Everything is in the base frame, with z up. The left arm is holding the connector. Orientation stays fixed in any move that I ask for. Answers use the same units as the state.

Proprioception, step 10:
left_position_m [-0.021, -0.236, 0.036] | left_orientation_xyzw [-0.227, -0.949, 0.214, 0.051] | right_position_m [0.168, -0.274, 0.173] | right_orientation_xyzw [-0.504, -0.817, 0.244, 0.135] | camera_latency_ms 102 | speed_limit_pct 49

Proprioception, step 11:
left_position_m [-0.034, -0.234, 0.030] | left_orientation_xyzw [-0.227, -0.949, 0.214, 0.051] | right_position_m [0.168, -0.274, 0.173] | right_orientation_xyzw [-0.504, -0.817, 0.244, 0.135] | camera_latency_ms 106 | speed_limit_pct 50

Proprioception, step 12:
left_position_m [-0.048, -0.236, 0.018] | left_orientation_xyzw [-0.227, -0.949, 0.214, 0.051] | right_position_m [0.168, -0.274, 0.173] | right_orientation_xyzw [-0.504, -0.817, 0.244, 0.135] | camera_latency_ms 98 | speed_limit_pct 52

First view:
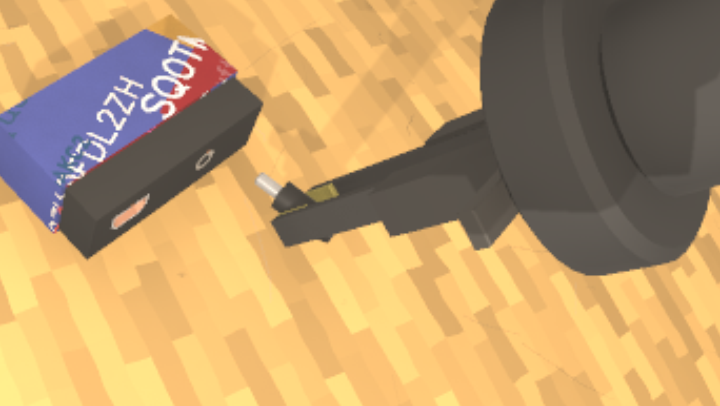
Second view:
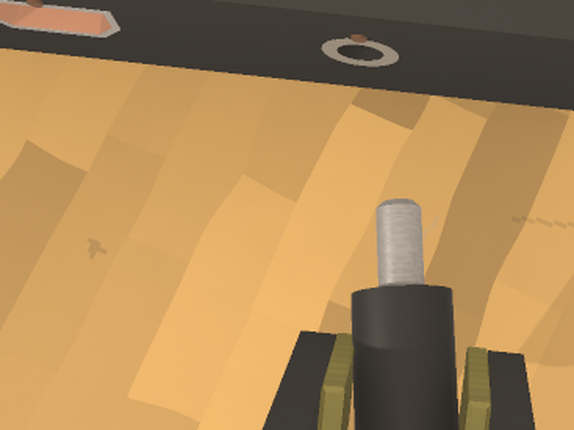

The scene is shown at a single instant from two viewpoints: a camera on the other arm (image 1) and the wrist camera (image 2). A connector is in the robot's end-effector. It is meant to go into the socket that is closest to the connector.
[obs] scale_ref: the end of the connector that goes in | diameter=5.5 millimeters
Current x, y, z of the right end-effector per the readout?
[0.168, -0.274, 0.173]
